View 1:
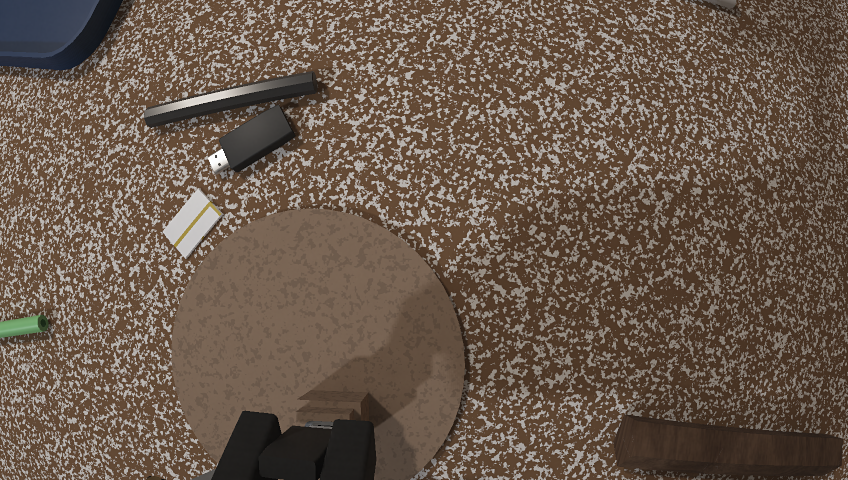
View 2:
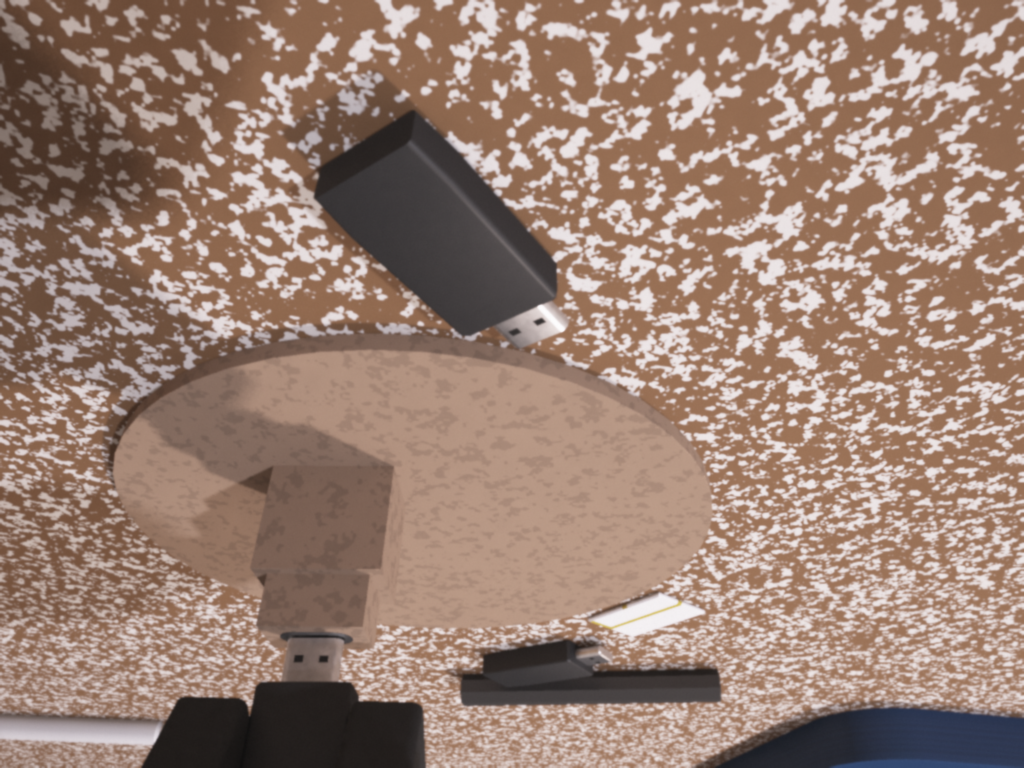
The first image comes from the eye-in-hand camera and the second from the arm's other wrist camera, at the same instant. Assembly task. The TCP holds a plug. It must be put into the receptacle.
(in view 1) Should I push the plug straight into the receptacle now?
Yes. It's lined up and straight, so push it straight in.

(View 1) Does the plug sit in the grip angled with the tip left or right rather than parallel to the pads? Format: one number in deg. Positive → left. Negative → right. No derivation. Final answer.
-1.2
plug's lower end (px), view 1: (322, 430)
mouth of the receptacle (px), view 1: (322, 429)
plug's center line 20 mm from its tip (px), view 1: (302, 451)
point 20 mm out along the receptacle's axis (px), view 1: (304, 449)
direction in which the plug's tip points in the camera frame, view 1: [0.04, 0.11, 0.99]
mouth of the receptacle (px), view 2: (316, 637)
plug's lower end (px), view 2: (316, 639)
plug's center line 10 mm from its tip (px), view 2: (305, 709)
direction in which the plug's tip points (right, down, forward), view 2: [0.00, -0.79, 0.61]
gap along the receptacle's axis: 0.2 mm
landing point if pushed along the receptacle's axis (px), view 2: (316, 637)
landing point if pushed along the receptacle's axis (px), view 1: (322, 429)

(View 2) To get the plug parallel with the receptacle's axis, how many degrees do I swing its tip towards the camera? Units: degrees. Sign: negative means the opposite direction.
1.8

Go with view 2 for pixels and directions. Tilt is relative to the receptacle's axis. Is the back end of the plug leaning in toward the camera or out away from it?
toward

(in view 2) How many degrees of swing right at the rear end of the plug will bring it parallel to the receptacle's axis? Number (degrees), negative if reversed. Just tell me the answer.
-0.6

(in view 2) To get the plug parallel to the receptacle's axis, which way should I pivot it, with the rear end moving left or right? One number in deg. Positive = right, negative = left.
-0.6
